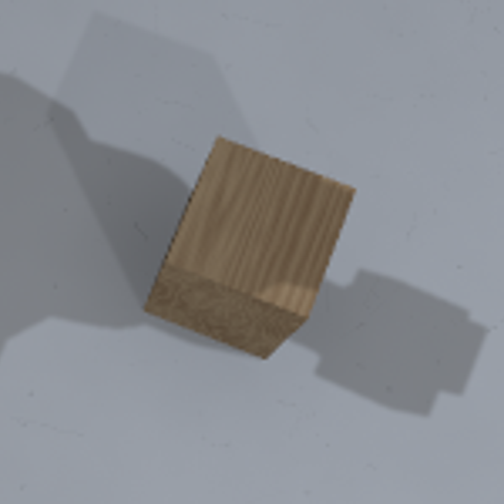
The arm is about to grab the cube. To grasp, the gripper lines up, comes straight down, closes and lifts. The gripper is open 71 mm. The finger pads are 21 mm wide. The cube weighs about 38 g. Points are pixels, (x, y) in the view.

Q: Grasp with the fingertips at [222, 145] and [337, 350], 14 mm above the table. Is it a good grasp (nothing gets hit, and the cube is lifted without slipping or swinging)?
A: No.
